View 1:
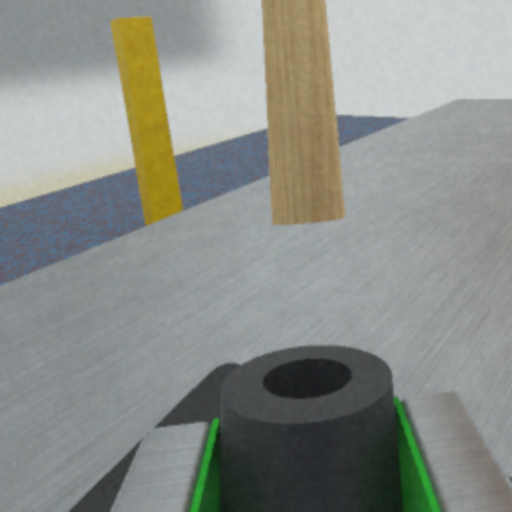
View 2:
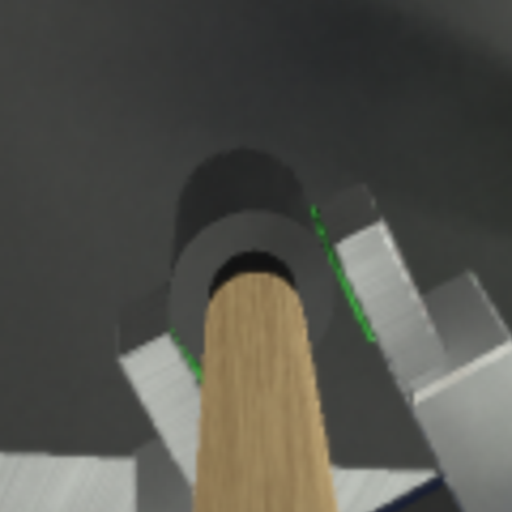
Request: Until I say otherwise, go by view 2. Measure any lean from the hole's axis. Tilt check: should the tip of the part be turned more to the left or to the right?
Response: left

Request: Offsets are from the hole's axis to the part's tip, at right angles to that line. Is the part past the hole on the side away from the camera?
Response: No

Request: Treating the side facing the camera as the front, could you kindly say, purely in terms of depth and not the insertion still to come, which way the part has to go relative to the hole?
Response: Toward the back

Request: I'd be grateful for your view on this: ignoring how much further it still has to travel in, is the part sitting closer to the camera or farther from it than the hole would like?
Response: closer
